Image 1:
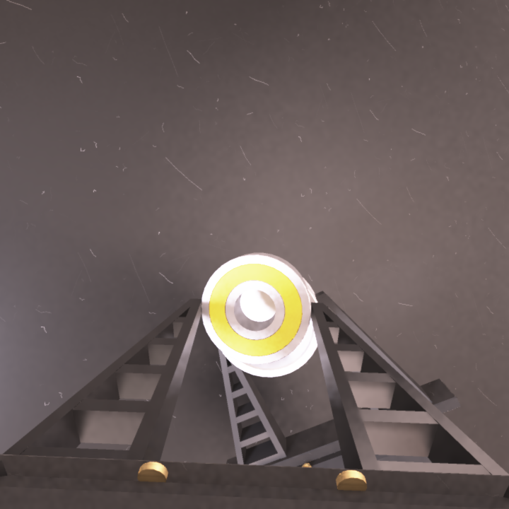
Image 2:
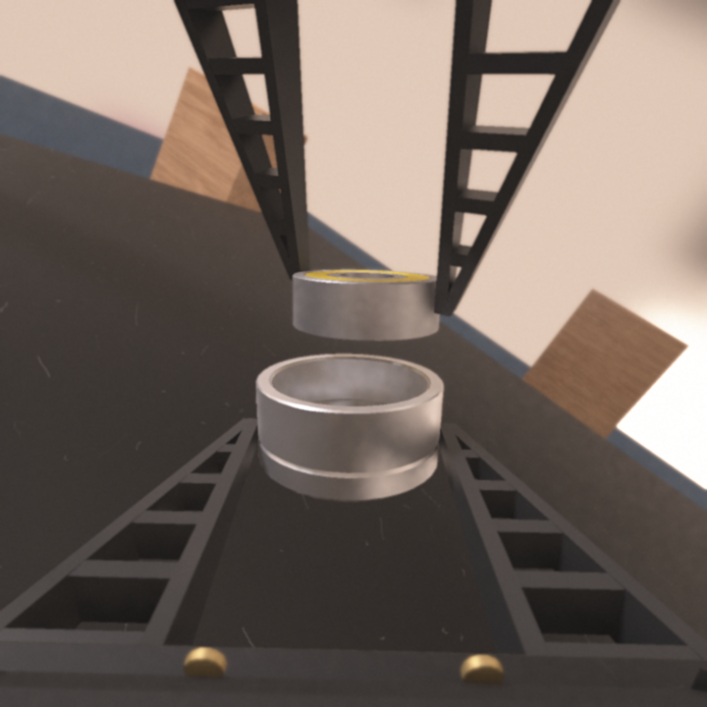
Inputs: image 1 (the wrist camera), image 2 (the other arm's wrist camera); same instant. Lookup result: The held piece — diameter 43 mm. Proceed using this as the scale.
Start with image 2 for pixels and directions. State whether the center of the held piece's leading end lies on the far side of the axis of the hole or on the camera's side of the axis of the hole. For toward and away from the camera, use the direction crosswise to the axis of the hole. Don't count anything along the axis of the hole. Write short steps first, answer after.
Image 2: leading end at (365,324), hole at (349,377)
Image 1: leading end at (259,302), hole at (265,324)
Let g be the gap along the axis, d the offset away from image 2's camera, and s the offset to the right in image 2
s ≈ 4.1 mm
In image 2 it looks 15.9 mm out along the axis: 0.95 g + 0.3 d - 0.01 s = 15.9
In image 1 it looks -7.4 mm out along the axis: 0.29 g - 0.67 d - 0.68 s = -7.4
Solving: g = 12.8 mm, d = 12.4 mm
So: Far side
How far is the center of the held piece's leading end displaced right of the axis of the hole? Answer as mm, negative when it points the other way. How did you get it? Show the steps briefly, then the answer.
Leading end at (365,324), hole at (349,377)
Gap along the axis ≈ 12.8 mm
Pushed straight in, it lands at (364,365)
Its miss has a component of 14.1 px right
Scale that way ≈ 3.41 px/mm
Offset = 14.1 / 3.41 = 4.1 mm
So: +4.1
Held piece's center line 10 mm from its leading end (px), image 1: (256,307)
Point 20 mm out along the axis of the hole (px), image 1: (260,337)
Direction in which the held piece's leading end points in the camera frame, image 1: [0.15, -0.07, 0.99]
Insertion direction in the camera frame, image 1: [0.15, -0.08, 0.99]
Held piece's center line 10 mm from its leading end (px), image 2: (366,290)
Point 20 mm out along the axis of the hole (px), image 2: (351,306)
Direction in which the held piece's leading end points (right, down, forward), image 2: [-0.02, 0.97, 0.26]
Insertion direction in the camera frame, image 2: [-0.02, 0.96, 0.26]
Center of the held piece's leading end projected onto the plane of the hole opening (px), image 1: (262,296)
